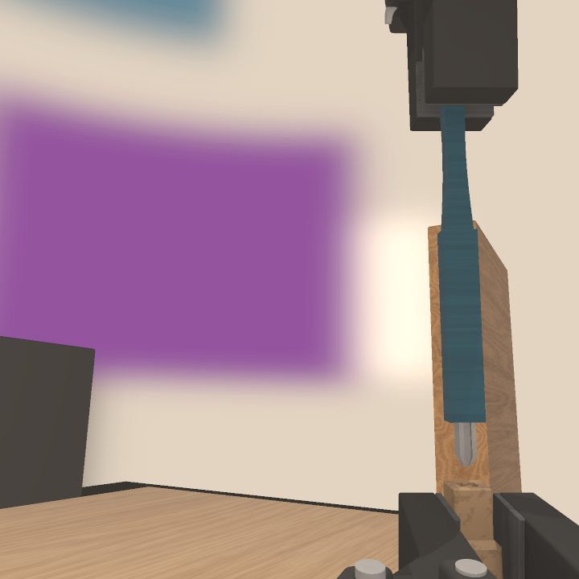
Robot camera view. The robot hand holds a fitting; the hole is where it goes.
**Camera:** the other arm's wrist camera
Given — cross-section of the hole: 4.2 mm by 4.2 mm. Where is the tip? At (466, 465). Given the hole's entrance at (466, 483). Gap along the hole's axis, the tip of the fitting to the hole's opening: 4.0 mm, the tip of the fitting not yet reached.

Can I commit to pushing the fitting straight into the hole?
Yes. It's lined up and straight, so guide it straight in.

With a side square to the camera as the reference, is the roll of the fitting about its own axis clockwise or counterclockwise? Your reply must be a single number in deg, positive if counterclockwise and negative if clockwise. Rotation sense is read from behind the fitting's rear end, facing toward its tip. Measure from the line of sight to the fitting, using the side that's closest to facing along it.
17
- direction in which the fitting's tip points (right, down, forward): [0.01, 0.99, -0.11]
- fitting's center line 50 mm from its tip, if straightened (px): (458, 242)
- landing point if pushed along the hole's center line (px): (467, 483)
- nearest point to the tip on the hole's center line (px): (466, 465)
